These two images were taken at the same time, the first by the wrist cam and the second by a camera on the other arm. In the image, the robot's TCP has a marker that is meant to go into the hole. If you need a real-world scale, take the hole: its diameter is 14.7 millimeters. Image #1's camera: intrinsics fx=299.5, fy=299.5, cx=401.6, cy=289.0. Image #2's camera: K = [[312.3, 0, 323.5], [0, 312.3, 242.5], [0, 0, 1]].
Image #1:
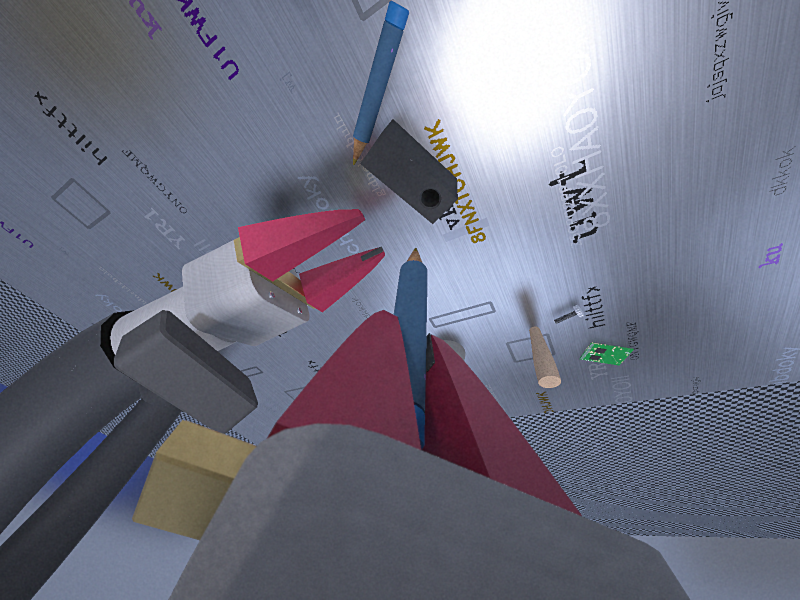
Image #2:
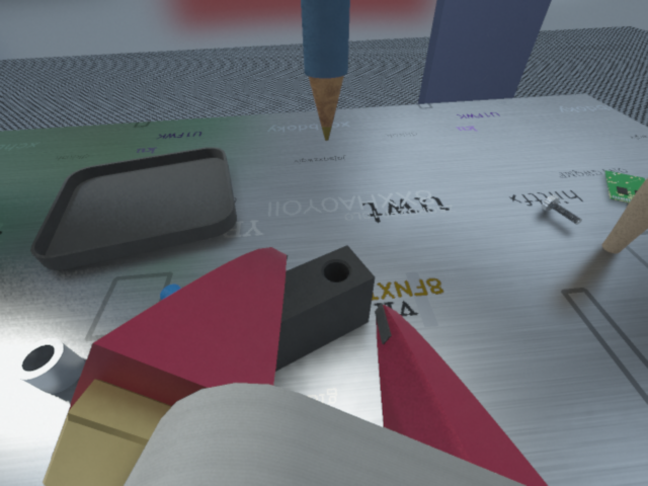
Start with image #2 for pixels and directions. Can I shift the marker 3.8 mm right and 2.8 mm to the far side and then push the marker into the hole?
Not yet. Tilt the marker's back end 3° to the near side, pivoting on its leading end. Then make that move, and guide it straight in.
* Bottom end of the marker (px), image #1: (415, 248)
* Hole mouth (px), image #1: (430, 198)
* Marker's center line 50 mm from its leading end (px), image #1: (410, 307)
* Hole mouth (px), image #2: (336, 270)
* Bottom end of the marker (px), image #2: (326, 140)
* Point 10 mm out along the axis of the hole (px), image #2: (336, 258)
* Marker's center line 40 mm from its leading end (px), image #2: (325, 6)
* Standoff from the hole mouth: 79.4 mm
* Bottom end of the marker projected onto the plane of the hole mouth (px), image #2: (329, 274)
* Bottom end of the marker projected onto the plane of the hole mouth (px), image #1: (425, 195)
